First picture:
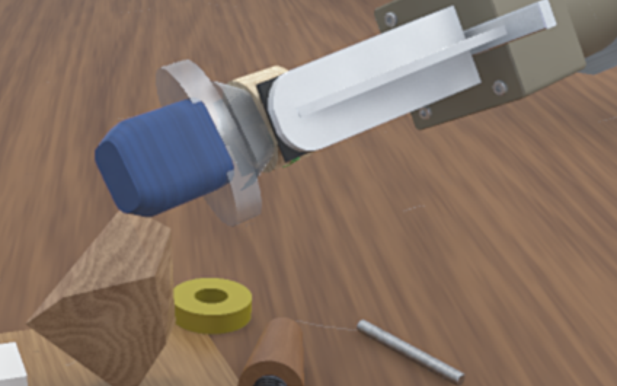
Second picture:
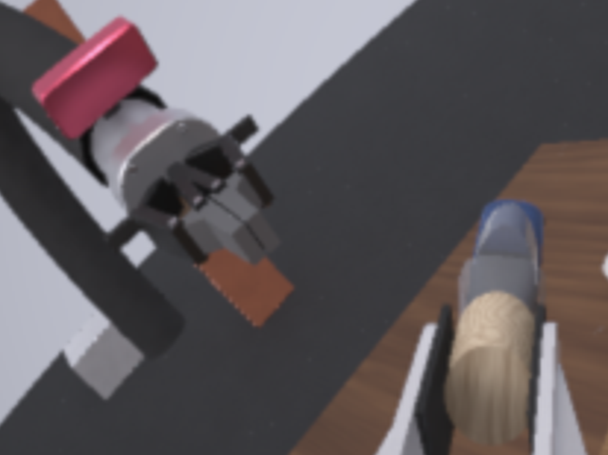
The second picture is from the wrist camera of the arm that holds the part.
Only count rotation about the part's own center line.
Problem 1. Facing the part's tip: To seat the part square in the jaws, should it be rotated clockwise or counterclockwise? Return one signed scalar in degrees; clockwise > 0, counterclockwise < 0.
+8
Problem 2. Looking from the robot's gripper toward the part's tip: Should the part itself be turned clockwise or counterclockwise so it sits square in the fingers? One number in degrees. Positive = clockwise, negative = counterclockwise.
-8
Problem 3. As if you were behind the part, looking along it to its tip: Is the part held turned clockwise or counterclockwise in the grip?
clockwise
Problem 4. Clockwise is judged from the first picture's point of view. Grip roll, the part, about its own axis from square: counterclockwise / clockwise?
counterclockwise
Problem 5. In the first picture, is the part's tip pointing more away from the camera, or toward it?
toward
